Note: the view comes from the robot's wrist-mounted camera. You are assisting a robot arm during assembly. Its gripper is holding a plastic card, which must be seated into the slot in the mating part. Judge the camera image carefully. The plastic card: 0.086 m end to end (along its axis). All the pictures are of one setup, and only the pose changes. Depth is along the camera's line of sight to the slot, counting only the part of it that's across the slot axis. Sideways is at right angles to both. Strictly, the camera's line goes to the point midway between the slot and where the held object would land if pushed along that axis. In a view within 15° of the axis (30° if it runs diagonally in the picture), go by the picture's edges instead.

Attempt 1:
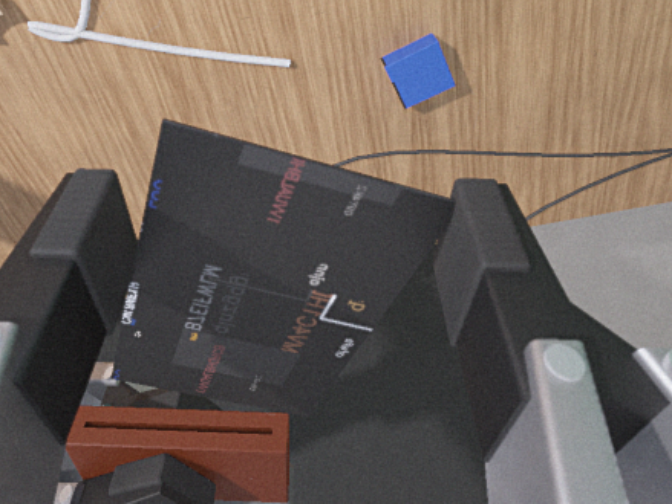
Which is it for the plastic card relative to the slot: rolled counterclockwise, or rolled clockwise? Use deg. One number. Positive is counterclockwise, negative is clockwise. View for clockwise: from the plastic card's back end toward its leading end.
0.0
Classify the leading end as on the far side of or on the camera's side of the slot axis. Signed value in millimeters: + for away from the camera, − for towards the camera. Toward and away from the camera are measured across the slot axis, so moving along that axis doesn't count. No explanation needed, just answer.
-5.0

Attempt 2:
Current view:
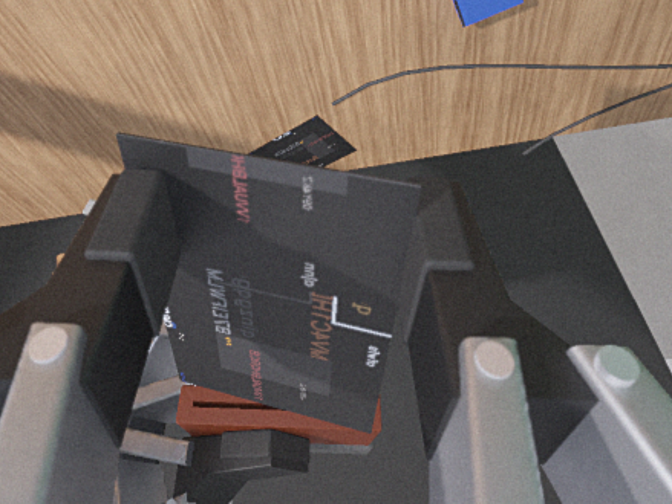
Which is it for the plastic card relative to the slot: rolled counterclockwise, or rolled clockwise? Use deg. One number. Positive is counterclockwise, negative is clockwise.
-13.0
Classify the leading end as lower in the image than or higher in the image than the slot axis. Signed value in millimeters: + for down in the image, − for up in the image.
3.7

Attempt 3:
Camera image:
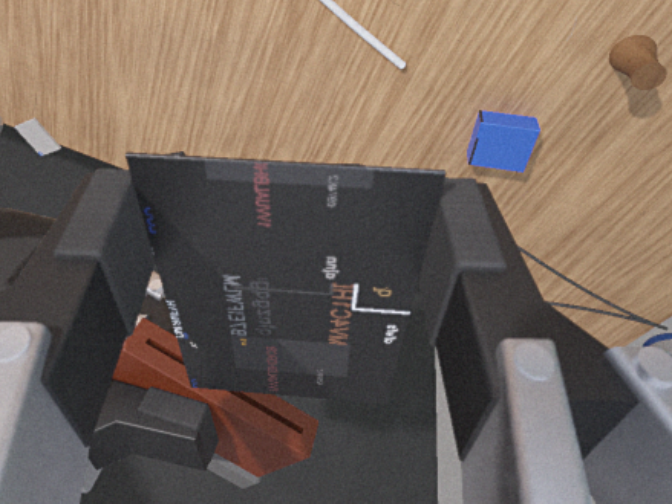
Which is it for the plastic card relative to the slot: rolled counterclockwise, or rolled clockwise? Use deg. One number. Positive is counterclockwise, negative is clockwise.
12.6
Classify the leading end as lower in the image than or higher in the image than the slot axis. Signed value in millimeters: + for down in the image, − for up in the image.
4.9

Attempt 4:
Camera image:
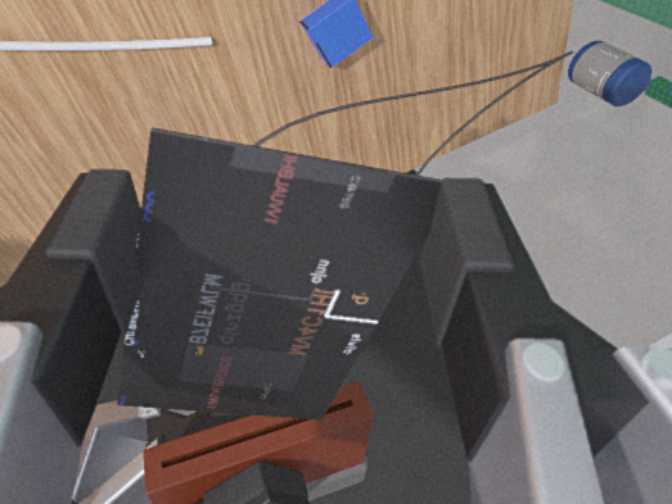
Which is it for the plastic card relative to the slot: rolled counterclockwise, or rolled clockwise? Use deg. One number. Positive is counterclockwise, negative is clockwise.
-14.3
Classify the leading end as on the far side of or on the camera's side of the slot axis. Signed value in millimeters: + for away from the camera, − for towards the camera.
2.3

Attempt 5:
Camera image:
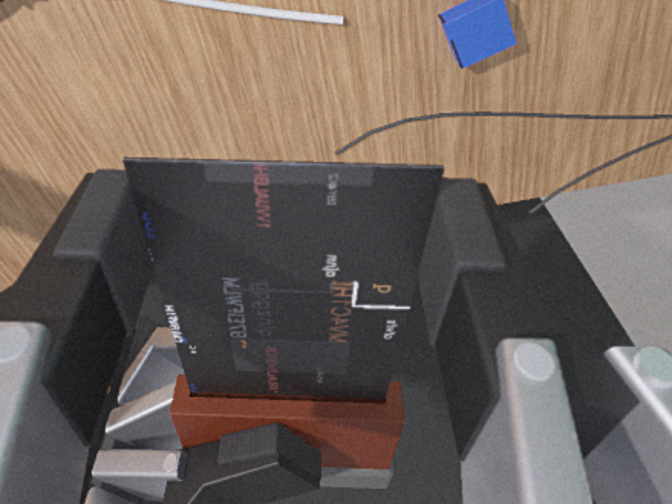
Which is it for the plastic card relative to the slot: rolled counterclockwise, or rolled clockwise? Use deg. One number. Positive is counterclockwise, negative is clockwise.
0.0
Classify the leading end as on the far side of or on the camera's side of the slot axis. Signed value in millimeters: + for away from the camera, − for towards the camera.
0.0

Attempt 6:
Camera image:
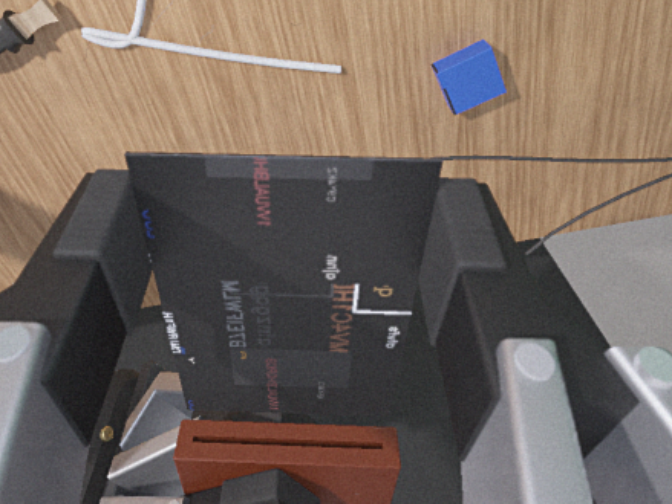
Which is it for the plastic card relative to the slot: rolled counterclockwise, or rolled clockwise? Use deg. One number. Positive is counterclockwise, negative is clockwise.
0.0
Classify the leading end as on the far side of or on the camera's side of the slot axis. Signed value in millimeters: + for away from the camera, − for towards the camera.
0.0

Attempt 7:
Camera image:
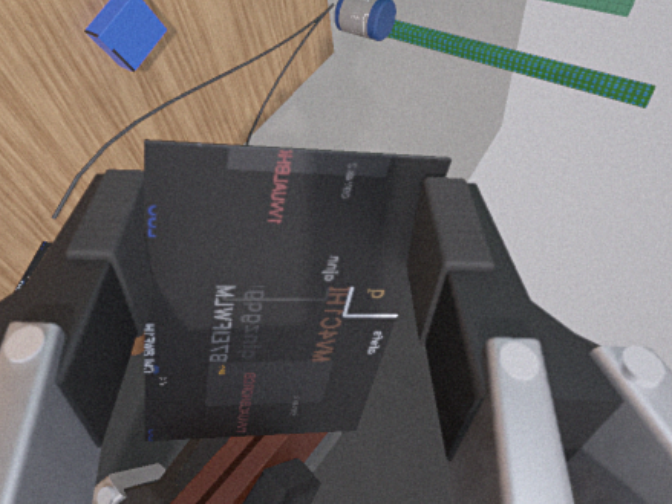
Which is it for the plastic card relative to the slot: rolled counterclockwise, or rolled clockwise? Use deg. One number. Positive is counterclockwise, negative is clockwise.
-41.1
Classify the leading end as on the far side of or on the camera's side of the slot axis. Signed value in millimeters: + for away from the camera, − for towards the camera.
-0.1

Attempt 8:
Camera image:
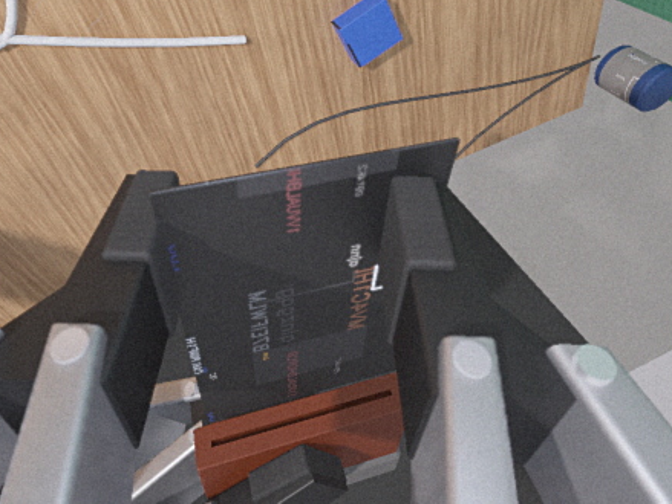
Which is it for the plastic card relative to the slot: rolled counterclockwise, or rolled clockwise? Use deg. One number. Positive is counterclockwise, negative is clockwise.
0.0
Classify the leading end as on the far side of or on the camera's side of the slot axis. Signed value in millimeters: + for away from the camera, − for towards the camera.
0.4
